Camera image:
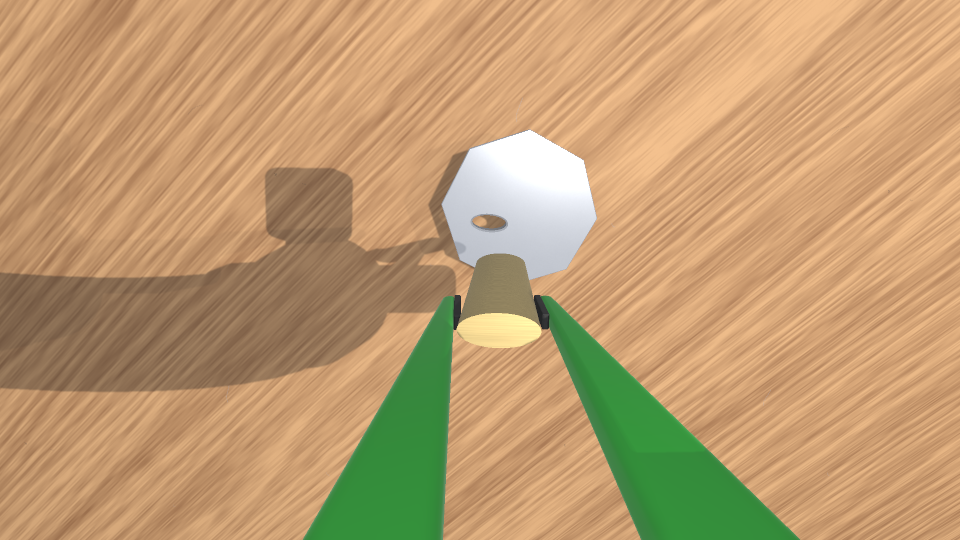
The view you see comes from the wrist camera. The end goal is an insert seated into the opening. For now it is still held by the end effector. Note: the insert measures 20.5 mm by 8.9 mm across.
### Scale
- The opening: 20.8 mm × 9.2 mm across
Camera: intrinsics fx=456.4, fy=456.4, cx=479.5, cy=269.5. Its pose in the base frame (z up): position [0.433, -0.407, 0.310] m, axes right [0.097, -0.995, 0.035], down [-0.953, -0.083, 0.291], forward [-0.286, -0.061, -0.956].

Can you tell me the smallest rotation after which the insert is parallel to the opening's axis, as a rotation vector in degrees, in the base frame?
[5, -4, 0]

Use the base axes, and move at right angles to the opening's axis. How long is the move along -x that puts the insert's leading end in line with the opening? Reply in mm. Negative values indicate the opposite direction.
0

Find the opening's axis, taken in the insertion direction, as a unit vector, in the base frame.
[0.00, 0.00, -1.00]

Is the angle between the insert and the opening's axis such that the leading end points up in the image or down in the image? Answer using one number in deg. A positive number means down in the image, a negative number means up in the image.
5

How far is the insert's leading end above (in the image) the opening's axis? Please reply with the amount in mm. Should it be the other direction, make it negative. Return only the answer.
0
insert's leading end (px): (500, 263)
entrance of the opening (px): (489, 223)
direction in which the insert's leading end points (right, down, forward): [0.05, -0.21, 0.98]

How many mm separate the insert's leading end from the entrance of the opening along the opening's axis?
Unclear when looking along the axis: roughly 67 to 96 mm. A look from the side would help.
